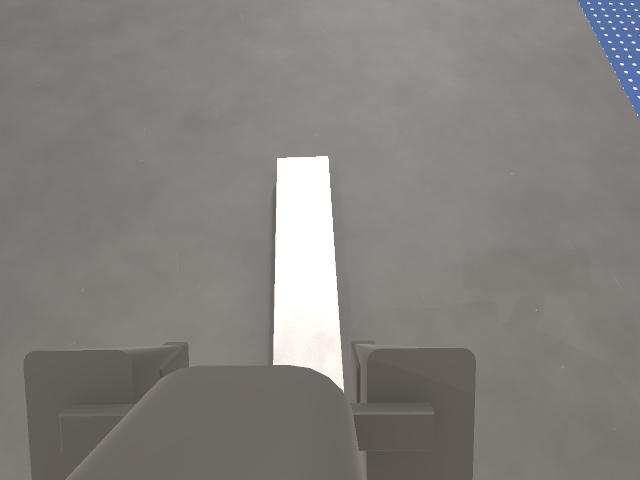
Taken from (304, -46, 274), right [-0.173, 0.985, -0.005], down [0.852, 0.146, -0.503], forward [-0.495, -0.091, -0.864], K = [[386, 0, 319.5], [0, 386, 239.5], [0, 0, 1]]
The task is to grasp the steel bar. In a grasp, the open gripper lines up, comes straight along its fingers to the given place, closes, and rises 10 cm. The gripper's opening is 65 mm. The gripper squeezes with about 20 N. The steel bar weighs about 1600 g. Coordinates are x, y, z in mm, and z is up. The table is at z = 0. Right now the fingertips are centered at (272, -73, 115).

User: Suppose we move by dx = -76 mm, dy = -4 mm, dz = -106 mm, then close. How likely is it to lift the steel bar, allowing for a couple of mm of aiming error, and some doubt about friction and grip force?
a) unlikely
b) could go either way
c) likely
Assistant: b

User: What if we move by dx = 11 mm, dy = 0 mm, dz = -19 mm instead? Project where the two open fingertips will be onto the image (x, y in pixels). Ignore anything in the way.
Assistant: (193, 398) and (344, 398)

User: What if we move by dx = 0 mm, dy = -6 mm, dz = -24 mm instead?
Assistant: (191, 372) and (333, 371)
